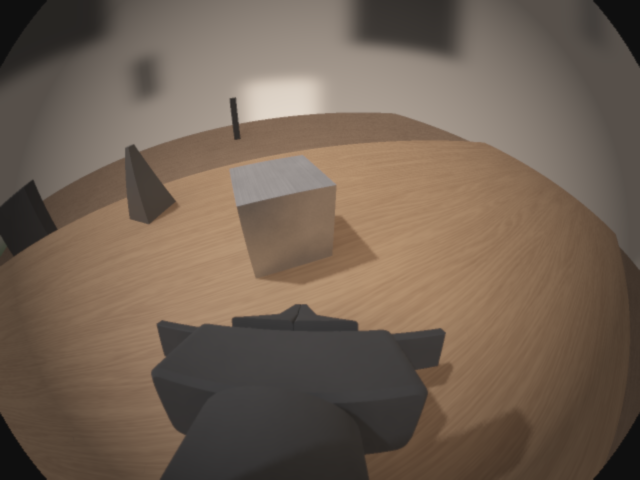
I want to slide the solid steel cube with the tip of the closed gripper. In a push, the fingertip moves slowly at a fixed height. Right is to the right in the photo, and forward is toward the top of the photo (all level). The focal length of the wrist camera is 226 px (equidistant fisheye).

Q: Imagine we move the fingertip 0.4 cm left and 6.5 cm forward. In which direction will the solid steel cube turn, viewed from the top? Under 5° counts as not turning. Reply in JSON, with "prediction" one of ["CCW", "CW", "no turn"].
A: {"prediction": "CCW"}

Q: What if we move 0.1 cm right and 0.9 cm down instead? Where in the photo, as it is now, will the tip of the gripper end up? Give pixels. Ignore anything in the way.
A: [303, 321]

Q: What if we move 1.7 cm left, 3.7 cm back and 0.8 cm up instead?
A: [263, 367]

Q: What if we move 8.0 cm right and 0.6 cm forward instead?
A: [424, 303]

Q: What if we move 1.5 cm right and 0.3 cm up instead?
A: [326, 312]
